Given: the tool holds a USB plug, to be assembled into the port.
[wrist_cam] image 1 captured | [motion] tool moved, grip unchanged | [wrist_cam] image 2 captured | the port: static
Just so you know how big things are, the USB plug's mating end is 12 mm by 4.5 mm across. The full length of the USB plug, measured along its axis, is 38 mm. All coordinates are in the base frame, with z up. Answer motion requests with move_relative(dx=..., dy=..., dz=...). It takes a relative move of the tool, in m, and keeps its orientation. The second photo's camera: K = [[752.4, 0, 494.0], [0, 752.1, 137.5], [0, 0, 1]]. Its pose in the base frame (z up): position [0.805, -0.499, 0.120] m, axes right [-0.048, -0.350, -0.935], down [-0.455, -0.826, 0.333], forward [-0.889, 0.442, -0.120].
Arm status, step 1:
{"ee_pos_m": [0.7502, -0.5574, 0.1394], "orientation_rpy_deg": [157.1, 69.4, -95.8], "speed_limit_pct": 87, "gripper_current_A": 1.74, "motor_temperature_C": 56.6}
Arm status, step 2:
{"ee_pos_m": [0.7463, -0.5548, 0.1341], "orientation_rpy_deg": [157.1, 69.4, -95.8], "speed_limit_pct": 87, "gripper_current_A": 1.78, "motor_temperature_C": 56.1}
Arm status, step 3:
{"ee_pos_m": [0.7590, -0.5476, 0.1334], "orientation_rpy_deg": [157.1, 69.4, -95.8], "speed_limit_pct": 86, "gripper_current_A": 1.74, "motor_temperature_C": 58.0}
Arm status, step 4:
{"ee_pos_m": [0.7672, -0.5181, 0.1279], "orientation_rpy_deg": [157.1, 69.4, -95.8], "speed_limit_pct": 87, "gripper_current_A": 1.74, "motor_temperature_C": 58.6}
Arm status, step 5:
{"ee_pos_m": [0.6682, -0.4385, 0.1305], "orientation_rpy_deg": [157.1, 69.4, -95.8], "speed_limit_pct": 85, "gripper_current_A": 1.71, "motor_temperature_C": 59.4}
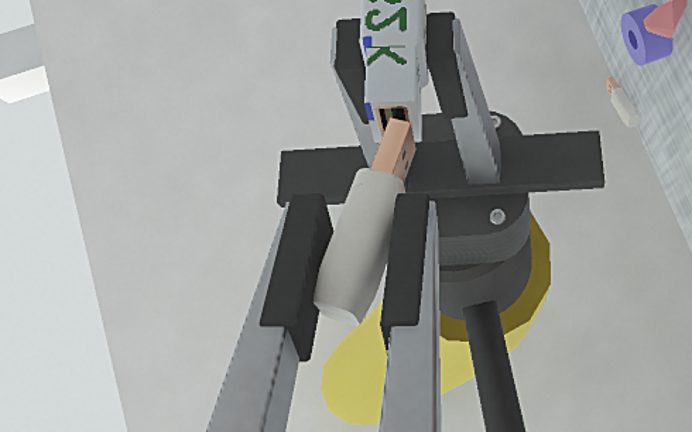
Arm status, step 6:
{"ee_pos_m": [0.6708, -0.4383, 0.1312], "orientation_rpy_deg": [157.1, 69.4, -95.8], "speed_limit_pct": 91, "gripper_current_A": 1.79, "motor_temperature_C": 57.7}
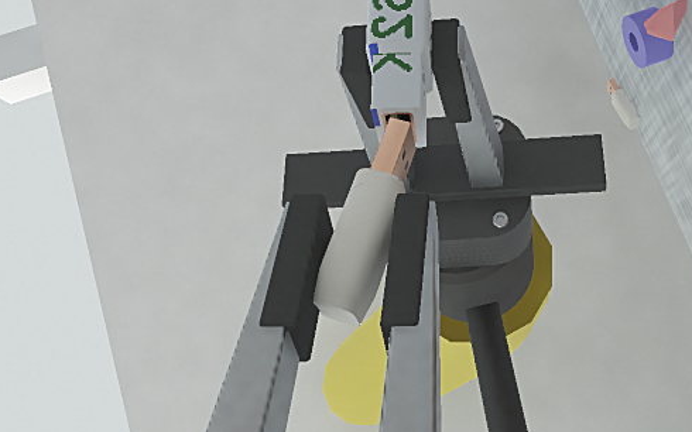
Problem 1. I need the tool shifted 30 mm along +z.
move_relative(dx=0.0000, dy=0.0000, dz=0.0300)
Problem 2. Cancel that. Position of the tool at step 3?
[0.7590, -0.5476, 0.1334]
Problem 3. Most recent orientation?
[157.1, 69.4, -95.8]
